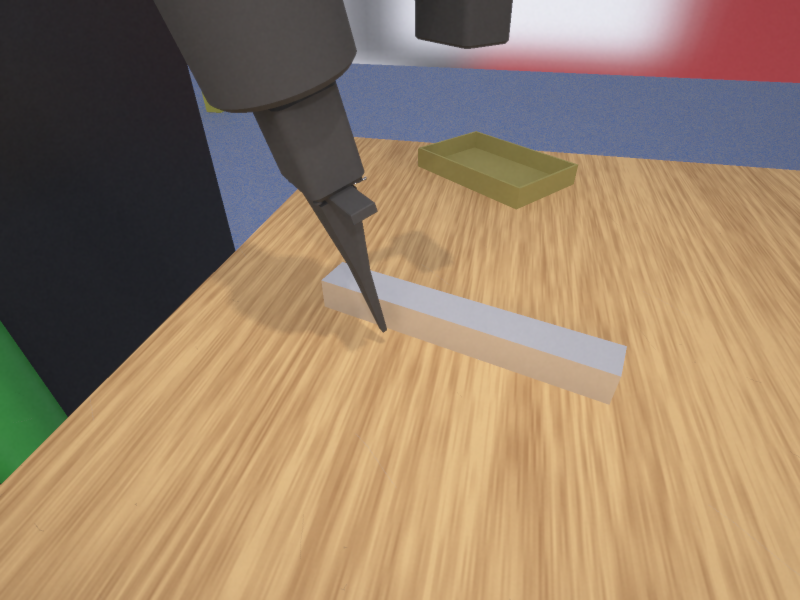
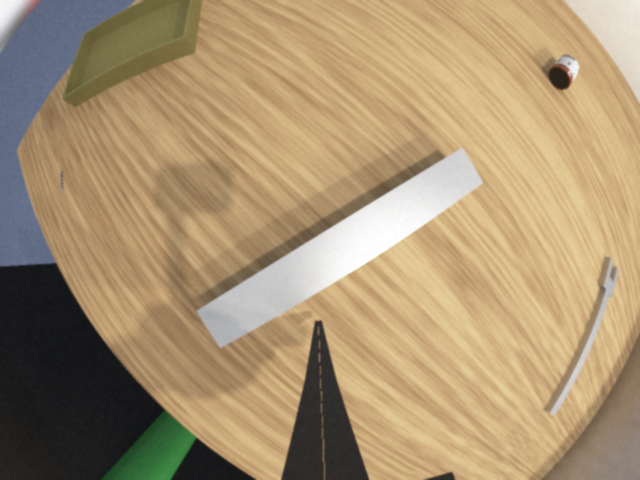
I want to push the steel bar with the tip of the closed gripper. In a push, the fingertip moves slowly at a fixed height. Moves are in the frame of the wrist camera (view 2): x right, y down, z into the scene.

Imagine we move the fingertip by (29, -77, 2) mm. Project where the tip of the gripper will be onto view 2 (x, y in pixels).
(361, 211)

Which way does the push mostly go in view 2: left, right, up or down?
up

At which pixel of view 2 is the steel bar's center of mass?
(346, 244)

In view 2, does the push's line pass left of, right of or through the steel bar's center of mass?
Through it

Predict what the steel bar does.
It slides along with almost no turn.

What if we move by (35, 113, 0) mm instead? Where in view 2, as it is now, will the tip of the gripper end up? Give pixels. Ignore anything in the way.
(360, 441)

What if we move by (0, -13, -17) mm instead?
(318, 311)
